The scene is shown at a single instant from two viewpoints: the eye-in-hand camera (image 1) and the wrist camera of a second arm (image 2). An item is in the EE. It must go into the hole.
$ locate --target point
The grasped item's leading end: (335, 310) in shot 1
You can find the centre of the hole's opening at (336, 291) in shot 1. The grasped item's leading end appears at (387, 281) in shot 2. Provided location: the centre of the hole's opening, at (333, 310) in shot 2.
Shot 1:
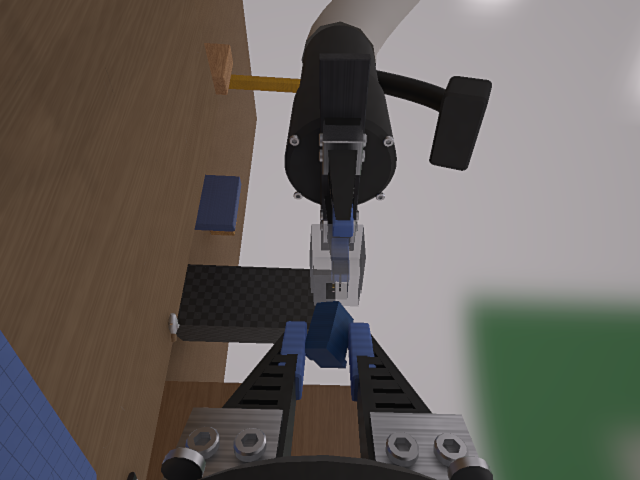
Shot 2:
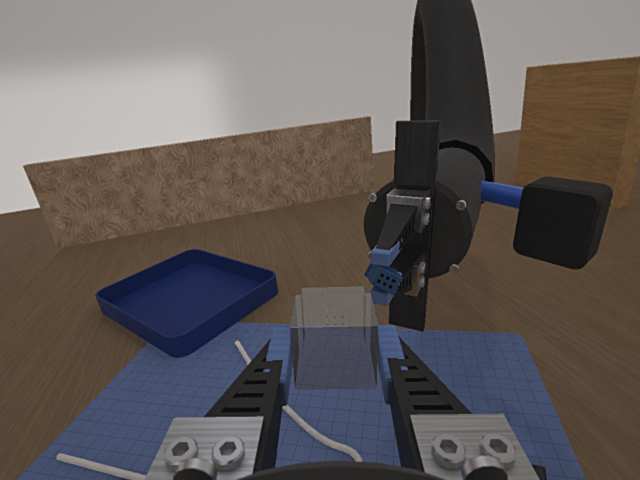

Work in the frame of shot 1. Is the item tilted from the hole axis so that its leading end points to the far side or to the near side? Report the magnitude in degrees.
near side, 2 deg
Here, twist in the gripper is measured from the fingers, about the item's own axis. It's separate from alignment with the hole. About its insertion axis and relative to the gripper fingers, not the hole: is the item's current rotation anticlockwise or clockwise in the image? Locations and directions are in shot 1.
anticlockwise
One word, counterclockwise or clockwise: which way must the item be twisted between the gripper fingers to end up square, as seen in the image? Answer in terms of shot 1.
clockwise
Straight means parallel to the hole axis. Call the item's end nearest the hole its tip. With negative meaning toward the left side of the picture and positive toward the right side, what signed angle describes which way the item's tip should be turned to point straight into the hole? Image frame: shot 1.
-13°
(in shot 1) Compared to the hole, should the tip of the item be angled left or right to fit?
Left.
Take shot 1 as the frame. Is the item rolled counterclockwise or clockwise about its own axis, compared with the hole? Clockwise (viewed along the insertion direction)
counterclockwise
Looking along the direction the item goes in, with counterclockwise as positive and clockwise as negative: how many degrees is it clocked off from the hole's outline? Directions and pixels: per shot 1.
29°
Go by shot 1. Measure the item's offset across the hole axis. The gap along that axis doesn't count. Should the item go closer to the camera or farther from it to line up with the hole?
Farther
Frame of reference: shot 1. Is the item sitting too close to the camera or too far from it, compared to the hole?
Too close
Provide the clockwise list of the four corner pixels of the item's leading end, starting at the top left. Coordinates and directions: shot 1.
(316, 301), (339, 300), (354, 318), (332, 319)
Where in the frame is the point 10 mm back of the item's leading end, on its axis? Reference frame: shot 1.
(327, 341)
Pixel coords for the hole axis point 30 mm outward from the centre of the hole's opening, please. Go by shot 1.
(337, 369)
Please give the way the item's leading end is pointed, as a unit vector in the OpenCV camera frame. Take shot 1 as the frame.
[0.24, -0.74, 0.62]
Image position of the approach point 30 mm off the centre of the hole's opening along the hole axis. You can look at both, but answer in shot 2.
(332, 270)
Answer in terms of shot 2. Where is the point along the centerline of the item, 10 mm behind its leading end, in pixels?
(382, 275)
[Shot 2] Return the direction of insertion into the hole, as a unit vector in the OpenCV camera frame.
[-0.02, 0.37, -0.93]
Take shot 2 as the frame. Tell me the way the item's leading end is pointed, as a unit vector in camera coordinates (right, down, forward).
[0.02, 0.15, -0.99]
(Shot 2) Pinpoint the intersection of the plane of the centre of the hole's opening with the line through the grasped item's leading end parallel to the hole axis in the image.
(396, 311)
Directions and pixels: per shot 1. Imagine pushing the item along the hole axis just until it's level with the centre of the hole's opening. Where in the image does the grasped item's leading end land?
(335, 255)
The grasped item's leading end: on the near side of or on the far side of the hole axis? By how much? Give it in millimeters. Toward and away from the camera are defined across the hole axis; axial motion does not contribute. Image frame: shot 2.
far side, 4.1 mm
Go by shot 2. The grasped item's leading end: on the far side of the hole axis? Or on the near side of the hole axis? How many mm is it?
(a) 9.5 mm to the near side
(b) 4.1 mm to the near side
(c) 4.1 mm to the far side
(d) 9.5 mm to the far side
c
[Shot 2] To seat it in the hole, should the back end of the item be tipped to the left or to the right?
right
